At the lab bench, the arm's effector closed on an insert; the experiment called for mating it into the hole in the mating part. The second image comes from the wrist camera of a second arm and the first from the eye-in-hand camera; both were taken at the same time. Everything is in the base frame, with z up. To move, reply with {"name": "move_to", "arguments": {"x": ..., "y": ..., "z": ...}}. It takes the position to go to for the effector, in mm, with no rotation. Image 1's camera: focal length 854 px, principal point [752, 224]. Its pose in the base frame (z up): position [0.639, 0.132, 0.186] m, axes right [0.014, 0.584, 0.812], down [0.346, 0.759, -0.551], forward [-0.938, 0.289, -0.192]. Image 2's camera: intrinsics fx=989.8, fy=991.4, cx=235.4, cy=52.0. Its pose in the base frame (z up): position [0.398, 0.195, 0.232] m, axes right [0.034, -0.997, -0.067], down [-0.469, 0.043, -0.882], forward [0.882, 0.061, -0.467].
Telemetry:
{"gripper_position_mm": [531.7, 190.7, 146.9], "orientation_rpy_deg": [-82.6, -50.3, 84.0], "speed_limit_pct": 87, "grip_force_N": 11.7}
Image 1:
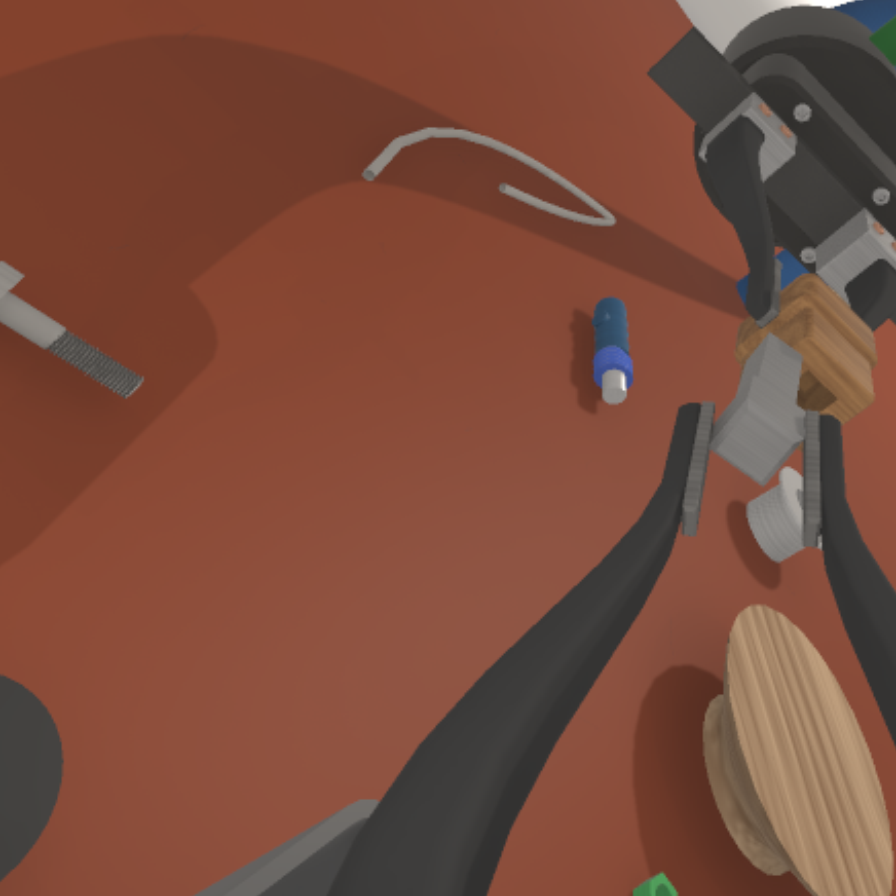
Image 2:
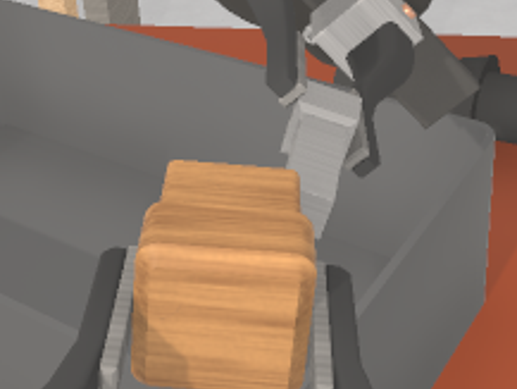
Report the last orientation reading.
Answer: [-82.6, -50.3, 84.0]
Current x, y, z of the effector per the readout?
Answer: [531.7, 190.7, 146.9]
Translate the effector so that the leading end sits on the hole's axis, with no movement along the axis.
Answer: {"name": "move_to", "arguments": {"x": 531.7, "y": 200.8, "z": 146.6}}
